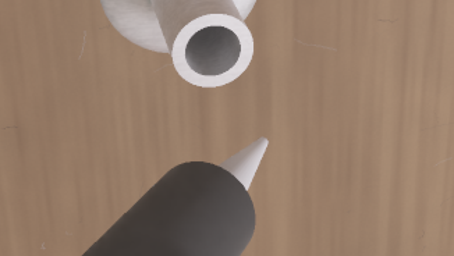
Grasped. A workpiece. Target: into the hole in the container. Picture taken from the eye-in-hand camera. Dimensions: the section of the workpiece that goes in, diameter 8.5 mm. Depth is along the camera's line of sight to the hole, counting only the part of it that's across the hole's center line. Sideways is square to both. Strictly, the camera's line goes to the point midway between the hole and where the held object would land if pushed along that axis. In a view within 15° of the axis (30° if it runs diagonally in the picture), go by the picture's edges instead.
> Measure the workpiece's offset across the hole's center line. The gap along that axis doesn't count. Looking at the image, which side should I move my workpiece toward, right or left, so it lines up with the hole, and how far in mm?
Left, 1 mm
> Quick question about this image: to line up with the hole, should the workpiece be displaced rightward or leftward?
It should be displaced leftward.
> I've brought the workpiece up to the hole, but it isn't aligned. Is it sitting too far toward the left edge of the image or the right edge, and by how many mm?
The right edge, 1 mm
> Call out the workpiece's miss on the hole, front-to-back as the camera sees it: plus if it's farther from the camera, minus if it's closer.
+9 mm
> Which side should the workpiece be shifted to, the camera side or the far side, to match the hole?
The camera side, 9 mm.
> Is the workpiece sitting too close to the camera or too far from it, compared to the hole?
Too far
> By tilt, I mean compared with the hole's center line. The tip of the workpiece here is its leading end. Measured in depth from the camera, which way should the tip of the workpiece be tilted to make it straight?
Toward the camera
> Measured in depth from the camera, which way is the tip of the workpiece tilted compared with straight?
Away from the camera
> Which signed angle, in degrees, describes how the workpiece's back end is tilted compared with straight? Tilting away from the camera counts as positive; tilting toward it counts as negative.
-23.7°
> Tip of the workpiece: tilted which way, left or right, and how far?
23.2° to the right
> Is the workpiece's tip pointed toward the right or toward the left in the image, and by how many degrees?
Toward the right, 23.2°
